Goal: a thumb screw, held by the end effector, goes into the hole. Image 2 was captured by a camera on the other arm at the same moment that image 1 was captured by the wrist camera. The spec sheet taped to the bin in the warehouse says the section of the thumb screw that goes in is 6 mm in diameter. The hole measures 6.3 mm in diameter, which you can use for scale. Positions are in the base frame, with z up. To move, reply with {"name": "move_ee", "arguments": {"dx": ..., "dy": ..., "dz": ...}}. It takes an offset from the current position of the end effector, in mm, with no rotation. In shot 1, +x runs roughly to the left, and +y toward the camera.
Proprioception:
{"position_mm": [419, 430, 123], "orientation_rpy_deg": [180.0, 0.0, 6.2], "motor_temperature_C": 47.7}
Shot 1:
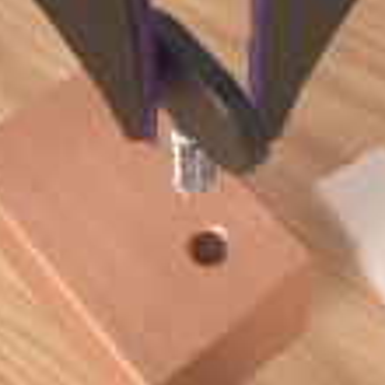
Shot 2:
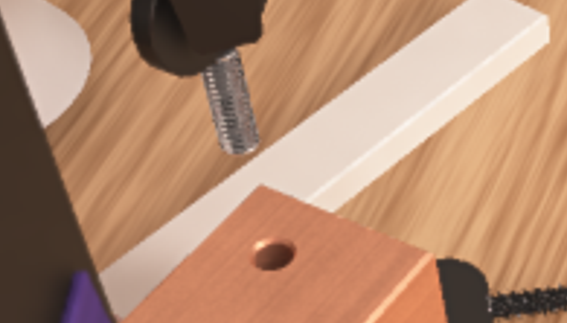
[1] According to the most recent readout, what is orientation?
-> [180.0, 0.0, 6.2]
